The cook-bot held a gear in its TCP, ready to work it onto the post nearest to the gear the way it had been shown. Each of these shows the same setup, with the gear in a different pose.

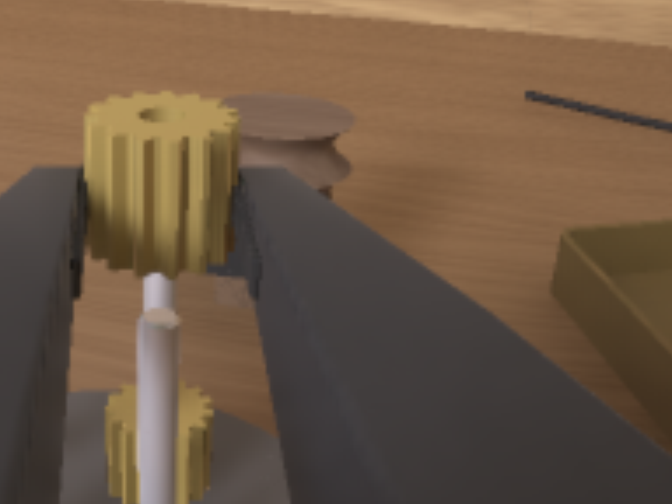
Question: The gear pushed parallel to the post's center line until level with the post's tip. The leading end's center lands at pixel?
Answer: x=159, y=315
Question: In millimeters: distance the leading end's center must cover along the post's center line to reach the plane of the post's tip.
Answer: 12 mm

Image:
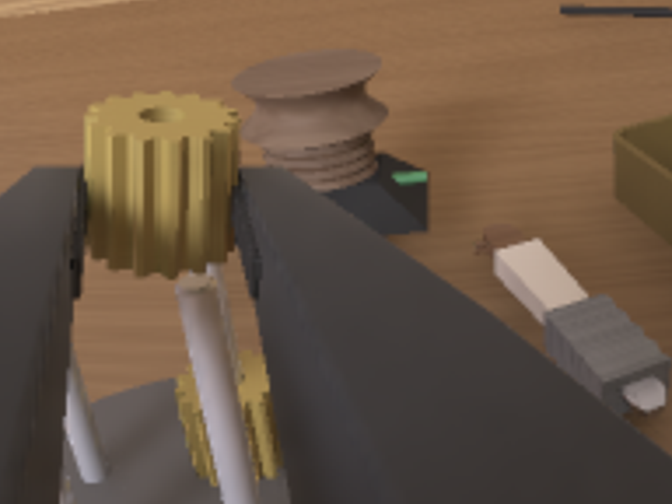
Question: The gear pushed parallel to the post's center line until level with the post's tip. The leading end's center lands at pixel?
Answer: x=170, y=287
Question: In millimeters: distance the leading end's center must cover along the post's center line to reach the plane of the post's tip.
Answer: 7 mm
